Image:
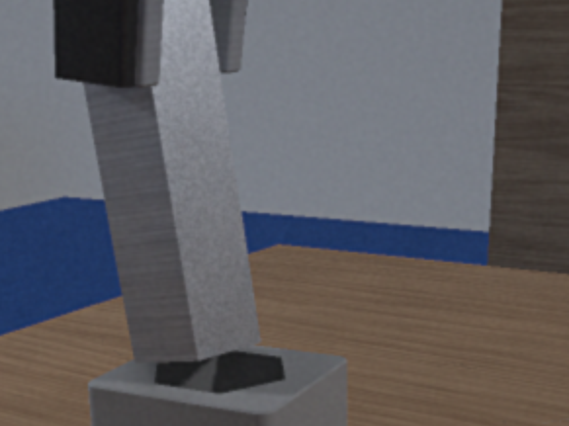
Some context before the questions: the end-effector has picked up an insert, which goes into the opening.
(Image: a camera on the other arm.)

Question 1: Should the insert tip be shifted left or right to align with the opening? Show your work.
Lower end at (197, 345), opening at (219, 369)
Gap along the axis ≈ 3.9 mm
Pushed straight in, it lands at (198, 366)
Its miss has a component of 21.2 px left
Scale that way ≈ 5.59 px/mm
Offset = 21.2 / 5.59 = 3.8 mm
Answer: right
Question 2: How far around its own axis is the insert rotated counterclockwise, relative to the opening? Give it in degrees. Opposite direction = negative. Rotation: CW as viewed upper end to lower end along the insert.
2
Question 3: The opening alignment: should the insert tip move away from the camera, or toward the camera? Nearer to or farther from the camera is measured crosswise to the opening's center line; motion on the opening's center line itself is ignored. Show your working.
Lower end at (197, 345), opening at (219, 369)
Gap along the axis ≈ 3.9 mm
Pushed straight in, it lands at (198, 366)
Its miss has a component of 4.5 px away from the camera
Scale that way ≈ 1.71 px/mm
Offset = 4.5 / 1.71 = 2.6 mm
Answer: toward
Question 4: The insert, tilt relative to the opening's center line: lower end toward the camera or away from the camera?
toward
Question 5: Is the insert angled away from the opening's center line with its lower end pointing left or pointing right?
right
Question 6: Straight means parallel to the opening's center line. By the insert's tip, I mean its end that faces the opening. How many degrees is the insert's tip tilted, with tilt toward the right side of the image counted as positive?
7°
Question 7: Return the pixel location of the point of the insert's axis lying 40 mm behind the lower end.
(158, 117)
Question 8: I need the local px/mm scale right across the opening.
5.6
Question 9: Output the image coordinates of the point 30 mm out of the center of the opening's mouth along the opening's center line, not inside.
(213, 200)
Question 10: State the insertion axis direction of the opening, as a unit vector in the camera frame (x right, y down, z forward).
[0.05, 0.94, 0.34]
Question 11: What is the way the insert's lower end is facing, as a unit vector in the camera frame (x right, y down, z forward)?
[0.17, 0.95, 0.25]
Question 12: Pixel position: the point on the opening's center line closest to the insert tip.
(218, 349)
